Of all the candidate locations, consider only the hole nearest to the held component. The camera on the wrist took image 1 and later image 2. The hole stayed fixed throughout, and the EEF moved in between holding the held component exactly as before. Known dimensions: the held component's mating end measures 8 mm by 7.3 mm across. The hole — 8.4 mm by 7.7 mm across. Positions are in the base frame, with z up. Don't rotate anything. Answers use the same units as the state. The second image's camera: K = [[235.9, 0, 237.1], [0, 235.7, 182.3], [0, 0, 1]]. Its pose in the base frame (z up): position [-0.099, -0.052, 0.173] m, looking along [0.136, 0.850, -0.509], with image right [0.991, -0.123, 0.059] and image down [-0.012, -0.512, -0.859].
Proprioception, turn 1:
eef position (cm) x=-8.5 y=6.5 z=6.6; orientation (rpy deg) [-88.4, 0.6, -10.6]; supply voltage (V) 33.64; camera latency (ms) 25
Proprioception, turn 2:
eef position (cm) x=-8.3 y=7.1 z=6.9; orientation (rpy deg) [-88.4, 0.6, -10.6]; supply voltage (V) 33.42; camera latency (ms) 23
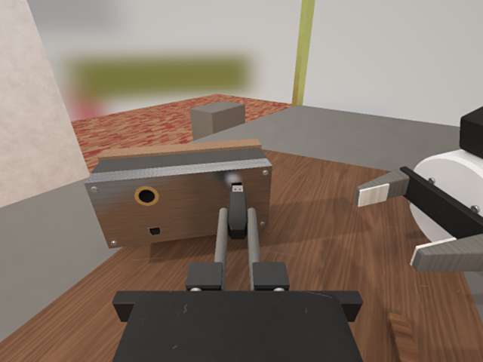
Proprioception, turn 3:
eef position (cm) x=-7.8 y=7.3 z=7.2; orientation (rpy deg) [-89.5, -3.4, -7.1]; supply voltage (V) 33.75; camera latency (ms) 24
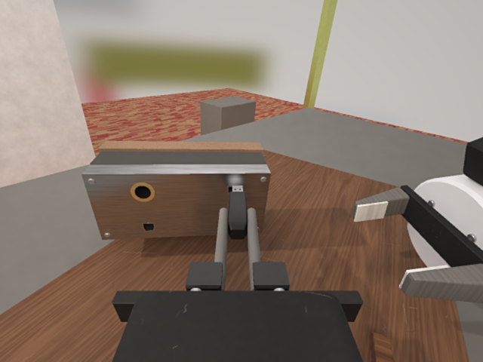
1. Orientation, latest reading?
[-89.5, -3.4, -7.1]
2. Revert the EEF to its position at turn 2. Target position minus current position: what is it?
x=-0.5 y=-0.2 z=-0.3
